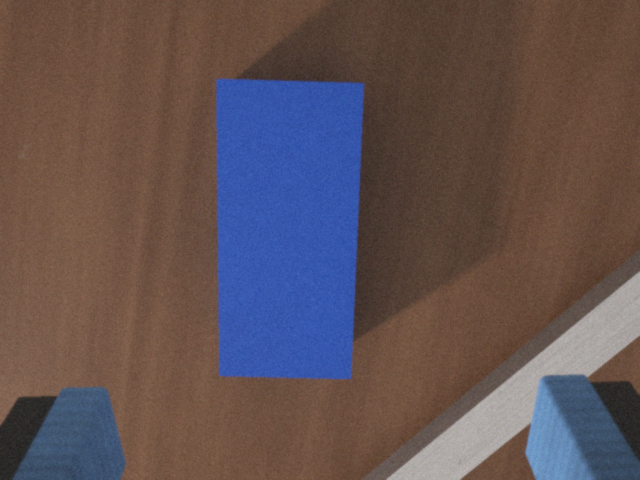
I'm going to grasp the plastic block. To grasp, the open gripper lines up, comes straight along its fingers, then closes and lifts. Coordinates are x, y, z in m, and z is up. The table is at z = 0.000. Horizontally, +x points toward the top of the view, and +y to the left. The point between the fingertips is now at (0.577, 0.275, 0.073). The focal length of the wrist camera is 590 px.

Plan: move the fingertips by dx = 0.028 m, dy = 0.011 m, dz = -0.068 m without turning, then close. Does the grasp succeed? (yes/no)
yes

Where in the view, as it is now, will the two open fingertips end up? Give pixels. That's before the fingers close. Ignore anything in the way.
(152, 186) and (402, 180)

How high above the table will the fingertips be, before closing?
0.005 m
